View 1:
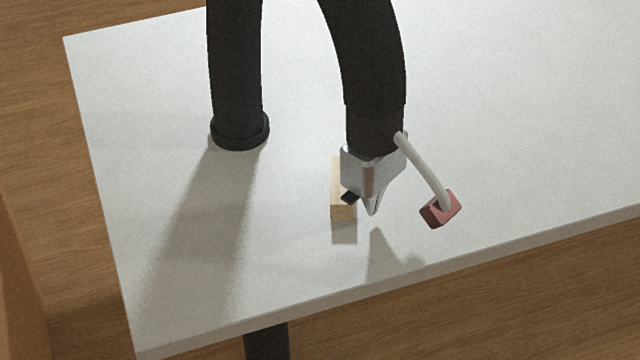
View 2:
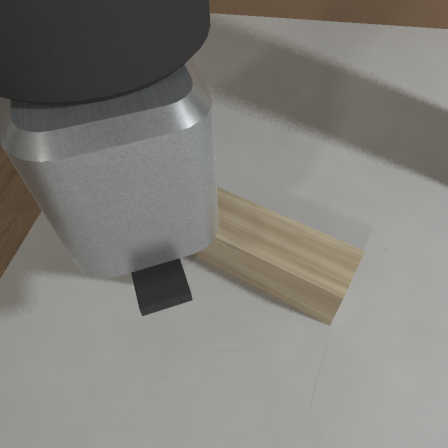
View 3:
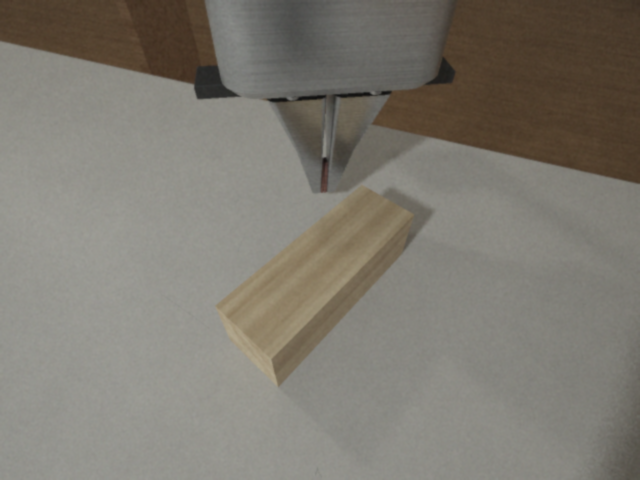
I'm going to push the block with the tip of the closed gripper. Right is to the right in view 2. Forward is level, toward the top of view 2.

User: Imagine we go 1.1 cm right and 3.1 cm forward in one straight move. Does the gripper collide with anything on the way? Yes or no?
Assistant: Yes
